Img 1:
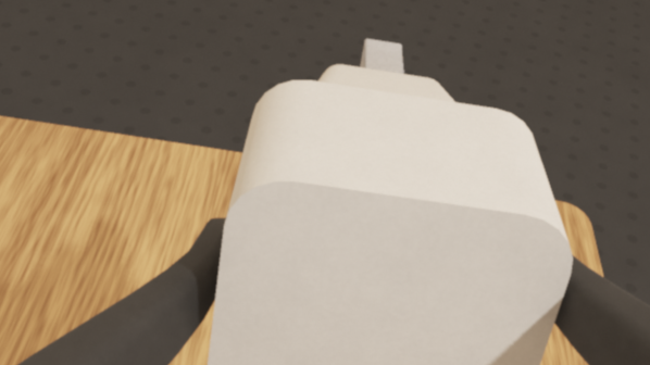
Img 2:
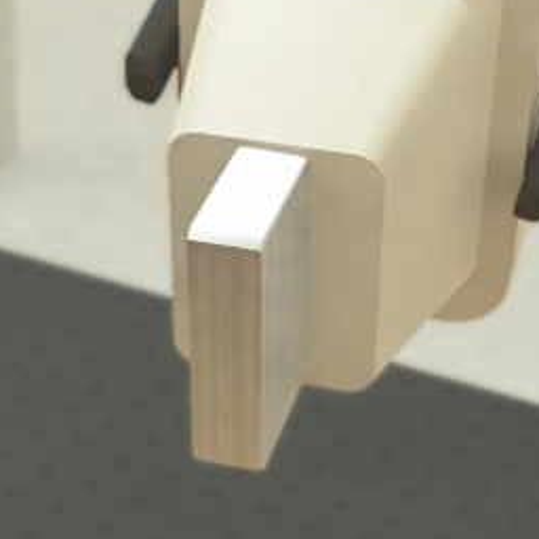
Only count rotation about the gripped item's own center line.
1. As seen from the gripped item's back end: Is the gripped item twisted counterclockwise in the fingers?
no
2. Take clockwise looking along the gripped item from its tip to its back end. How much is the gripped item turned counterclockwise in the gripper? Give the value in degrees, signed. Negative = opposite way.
10
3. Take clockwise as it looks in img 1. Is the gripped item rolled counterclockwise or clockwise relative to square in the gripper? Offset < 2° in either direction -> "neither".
clockwise
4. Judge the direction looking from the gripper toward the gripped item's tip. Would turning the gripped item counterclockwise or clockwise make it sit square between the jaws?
counterclockwise
